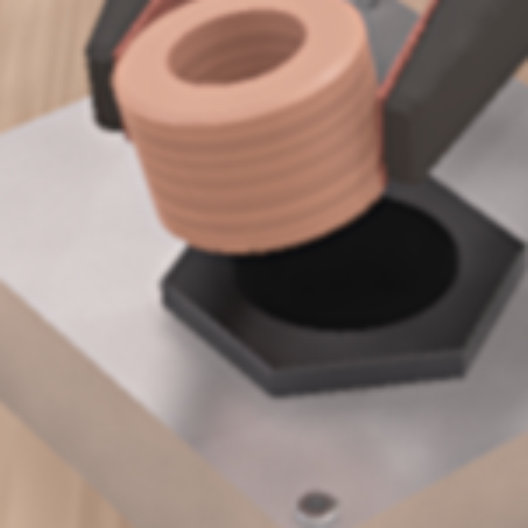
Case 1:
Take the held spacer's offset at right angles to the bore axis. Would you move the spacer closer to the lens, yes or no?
No

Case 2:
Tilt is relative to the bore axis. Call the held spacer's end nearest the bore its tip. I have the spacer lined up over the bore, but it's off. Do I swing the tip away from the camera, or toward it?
Away from the camera.

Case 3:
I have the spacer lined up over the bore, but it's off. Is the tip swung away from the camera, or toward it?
Toward the camera.

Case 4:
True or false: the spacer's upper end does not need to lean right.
false

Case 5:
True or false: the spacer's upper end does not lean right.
true

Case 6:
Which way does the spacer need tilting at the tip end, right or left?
Left

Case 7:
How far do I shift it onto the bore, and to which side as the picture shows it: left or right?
10.0 mm to the right

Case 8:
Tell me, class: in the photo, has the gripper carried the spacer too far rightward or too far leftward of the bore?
It has carried it too far leftward.

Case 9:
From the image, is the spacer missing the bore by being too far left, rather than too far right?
Yes
